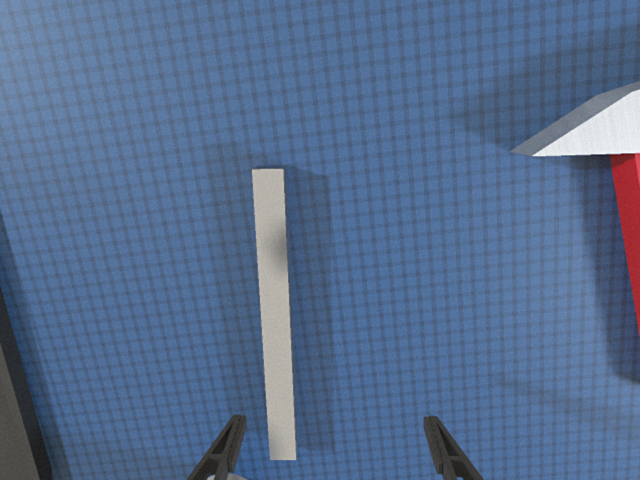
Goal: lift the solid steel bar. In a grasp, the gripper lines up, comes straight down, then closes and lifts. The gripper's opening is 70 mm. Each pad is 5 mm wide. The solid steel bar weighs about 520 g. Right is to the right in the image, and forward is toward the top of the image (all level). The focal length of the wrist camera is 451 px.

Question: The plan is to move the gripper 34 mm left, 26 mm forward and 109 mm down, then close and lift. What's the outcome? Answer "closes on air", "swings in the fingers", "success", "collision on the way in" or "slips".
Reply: success
